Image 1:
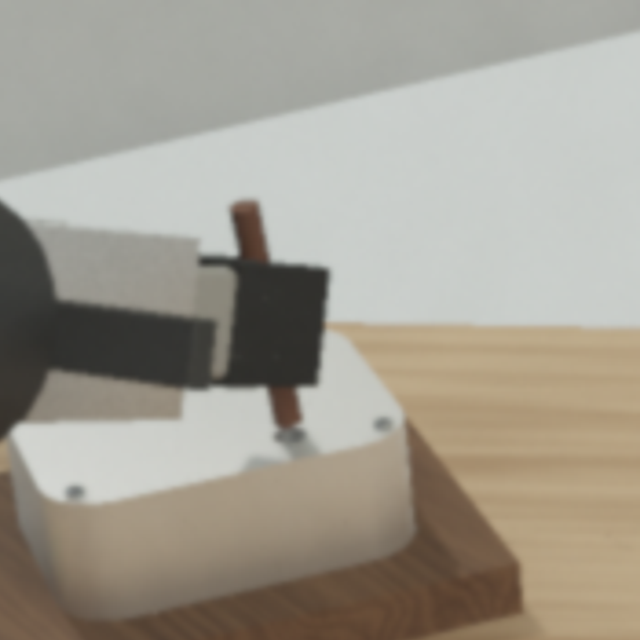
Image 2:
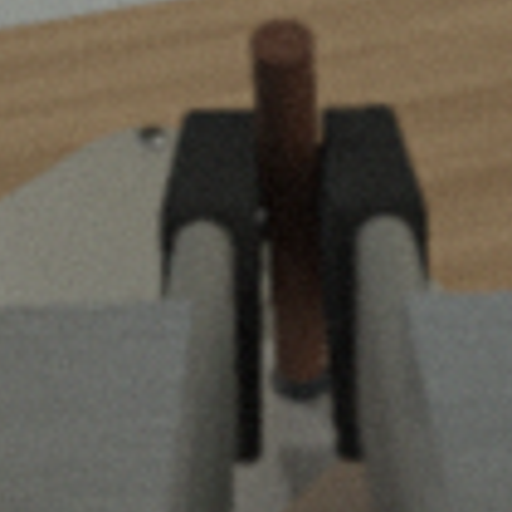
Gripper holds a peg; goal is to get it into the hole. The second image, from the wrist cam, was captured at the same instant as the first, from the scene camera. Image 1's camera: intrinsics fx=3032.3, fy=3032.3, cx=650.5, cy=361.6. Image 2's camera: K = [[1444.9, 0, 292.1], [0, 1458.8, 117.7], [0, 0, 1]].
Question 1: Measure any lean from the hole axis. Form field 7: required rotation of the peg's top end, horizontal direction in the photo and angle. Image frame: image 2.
Right, 3°

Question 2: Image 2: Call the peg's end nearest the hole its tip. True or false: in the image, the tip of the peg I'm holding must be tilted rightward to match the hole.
False

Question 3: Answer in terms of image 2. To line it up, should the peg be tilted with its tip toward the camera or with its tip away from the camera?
Tilt it 4° with its tip toward the camera.

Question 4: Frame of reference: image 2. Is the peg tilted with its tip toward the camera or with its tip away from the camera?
It's tilted 4° with its tip away from the camera.

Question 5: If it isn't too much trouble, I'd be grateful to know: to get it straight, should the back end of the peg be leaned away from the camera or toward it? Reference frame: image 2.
Away
